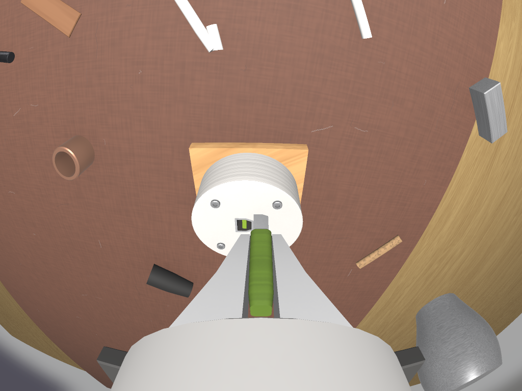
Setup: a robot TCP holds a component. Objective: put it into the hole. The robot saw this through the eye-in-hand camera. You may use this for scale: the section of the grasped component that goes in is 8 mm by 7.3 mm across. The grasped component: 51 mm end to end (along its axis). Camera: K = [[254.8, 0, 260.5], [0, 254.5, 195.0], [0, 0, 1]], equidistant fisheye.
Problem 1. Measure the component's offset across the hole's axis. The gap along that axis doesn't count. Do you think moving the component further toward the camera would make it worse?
Yes
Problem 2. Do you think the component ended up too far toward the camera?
Yes
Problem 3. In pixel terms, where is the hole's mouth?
(244, 225)
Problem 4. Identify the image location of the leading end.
(261, 219)
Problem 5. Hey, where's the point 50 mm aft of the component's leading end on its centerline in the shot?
(260, 309)
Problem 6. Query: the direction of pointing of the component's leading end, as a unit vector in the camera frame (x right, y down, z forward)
[0.00, -0.63, 0.78]
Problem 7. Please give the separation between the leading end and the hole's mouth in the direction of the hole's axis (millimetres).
2 mm
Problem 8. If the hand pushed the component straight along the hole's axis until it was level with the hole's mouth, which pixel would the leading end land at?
(261, 216)
